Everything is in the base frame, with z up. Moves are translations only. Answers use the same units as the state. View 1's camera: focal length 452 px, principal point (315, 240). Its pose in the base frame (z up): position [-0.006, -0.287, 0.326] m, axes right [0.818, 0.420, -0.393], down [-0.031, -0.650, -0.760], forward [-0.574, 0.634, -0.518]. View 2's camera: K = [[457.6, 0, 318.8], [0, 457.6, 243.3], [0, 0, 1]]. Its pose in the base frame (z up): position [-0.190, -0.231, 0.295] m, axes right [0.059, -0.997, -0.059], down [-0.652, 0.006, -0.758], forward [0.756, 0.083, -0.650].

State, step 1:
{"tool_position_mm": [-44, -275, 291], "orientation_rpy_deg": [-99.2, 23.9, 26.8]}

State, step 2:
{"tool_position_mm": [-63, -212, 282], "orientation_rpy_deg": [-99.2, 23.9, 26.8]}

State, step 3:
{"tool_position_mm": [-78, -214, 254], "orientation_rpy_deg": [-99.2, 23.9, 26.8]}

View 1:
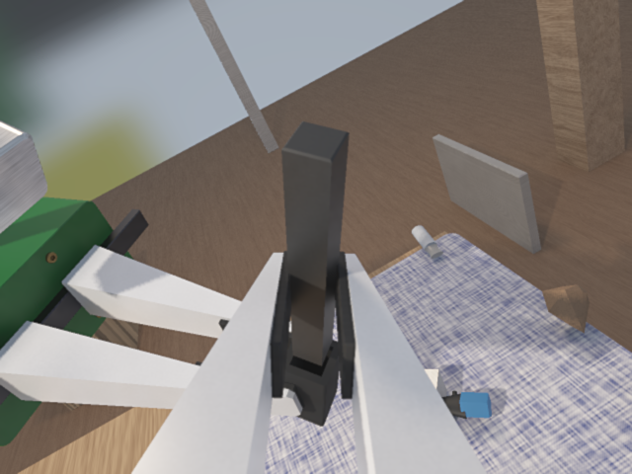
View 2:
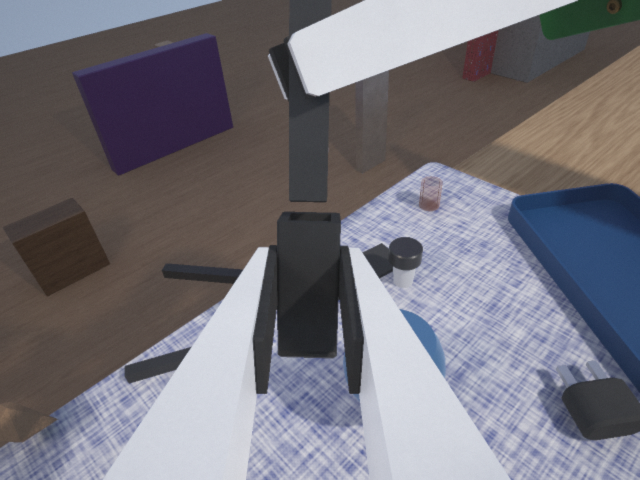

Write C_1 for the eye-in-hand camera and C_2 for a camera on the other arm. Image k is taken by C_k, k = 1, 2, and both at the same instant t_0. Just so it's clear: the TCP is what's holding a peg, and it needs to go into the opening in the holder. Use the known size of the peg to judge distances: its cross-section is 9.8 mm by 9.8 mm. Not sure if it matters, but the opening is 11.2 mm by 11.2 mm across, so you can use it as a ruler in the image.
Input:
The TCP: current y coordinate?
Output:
-214 mm
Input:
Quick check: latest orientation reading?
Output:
[-99.2, 23.9, 26.8]
